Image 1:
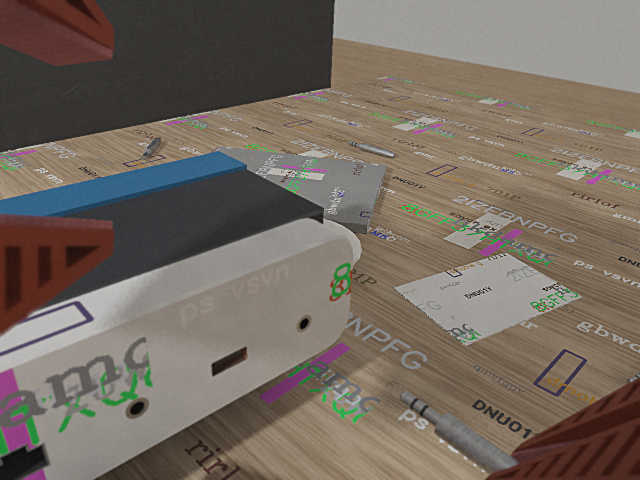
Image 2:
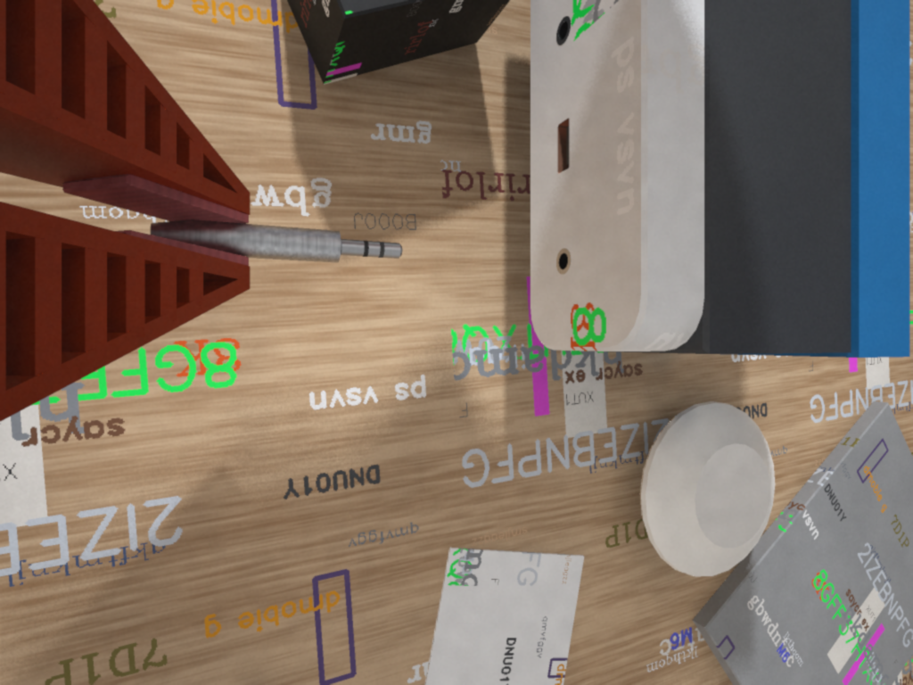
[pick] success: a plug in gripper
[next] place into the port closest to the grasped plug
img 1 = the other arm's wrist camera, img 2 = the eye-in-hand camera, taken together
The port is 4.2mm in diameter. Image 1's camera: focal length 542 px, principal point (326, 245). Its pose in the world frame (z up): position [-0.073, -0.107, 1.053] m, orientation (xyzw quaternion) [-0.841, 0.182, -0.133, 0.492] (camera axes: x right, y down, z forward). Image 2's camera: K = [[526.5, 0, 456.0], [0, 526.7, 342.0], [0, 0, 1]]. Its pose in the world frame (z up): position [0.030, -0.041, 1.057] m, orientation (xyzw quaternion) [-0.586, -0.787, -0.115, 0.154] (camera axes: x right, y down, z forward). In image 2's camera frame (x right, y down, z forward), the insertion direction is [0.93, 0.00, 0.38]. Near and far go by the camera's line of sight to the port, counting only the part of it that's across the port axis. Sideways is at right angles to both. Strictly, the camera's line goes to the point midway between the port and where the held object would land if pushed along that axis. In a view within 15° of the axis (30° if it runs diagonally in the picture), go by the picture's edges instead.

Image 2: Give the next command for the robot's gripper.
It's lined up and straight, so push it straight in.

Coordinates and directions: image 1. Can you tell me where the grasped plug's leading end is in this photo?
(402, 395)

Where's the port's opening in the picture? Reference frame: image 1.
(304, 323)

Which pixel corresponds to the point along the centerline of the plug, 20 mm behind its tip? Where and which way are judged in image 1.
(460, 437)

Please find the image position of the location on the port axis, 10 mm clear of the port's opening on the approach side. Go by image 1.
(324, 338)

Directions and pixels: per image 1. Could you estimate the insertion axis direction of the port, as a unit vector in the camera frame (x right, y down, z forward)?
[-0.68, -0.38, 0.63]

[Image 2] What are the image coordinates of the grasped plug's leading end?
(400, 250)

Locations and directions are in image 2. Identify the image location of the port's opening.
(563, 261)

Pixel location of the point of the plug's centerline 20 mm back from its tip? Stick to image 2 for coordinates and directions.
(309, 244)

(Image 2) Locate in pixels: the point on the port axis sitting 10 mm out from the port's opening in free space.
(529, 259)

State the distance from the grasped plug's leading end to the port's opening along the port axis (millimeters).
43.0 mm

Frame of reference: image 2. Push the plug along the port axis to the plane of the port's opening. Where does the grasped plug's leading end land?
(563, 261)

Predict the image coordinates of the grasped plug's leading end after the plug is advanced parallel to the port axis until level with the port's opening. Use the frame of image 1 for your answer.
(304, 324)

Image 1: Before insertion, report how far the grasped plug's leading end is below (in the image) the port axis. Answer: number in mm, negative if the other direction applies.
0.1
